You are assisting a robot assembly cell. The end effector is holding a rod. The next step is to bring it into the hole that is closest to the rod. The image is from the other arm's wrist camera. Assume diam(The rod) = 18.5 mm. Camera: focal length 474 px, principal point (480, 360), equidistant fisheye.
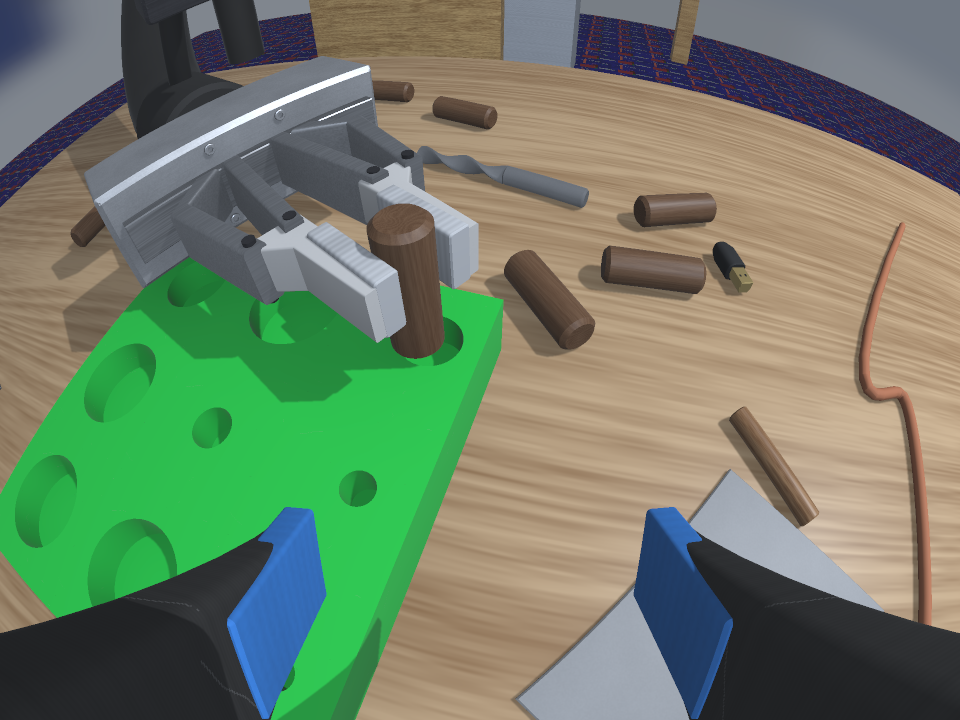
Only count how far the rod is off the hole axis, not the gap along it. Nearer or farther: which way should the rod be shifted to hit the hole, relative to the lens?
Farther

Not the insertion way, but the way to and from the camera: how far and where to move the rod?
2.3 mm farther from the camera

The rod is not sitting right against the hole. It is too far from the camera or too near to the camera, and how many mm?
Too near to the camera, by 2.3 mm.

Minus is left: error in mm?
-4.3 mm

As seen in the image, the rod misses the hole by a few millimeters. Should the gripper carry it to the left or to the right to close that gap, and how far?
To the right, 4.3 mm
